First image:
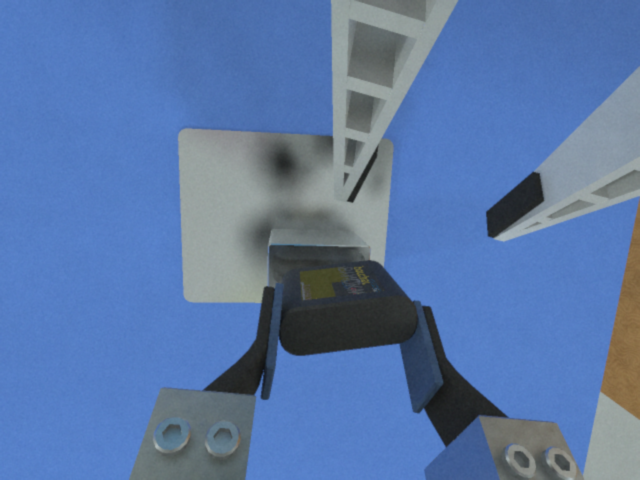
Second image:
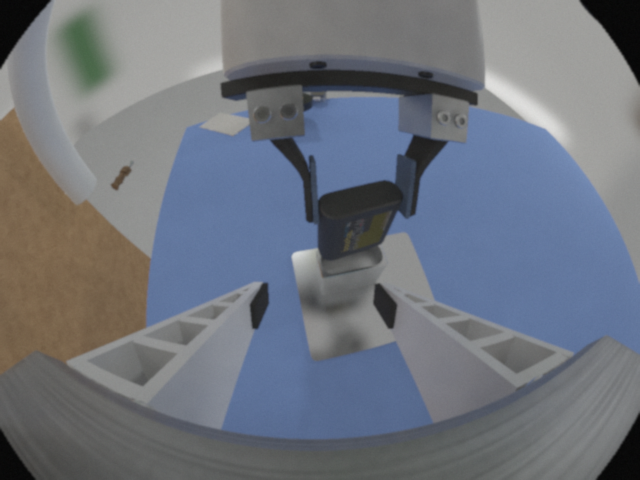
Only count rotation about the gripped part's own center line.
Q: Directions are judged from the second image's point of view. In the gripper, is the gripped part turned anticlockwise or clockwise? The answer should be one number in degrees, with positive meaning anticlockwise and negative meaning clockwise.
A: 15
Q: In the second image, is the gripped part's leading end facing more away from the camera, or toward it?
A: Away
